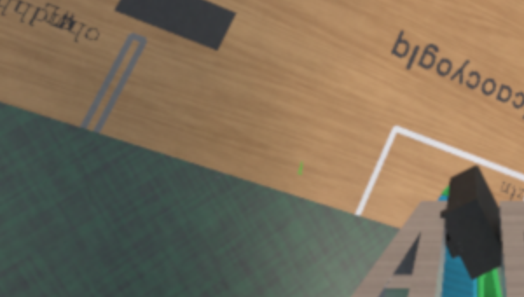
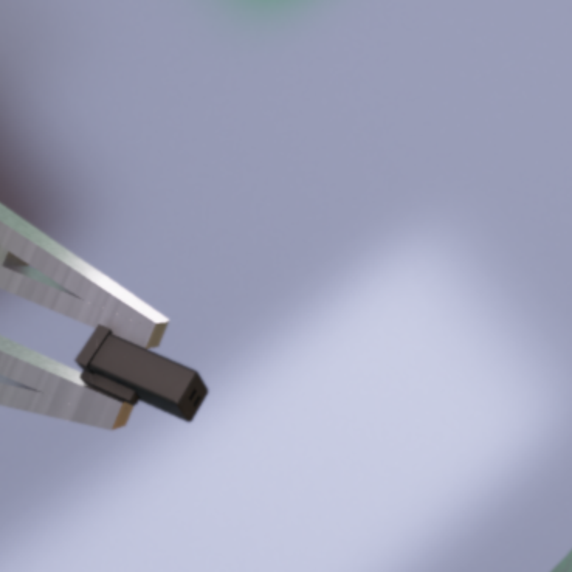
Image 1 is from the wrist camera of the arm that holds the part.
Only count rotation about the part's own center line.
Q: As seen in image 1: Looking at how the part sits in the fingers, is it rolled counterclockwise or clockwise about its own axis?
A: counterclockwise

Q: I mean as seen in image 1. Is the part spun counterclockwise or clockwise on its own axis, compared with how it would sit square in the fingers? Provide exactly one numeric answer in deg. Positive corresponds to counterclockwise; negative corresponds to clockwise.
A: 26

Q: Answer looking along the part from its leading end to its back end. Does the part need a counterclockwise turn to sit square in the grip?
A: yes

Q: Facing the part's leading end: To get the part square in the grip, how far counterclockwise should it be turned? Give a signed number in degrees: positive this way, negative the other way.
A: 26

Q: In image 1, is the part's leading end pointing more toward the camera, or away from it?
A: away
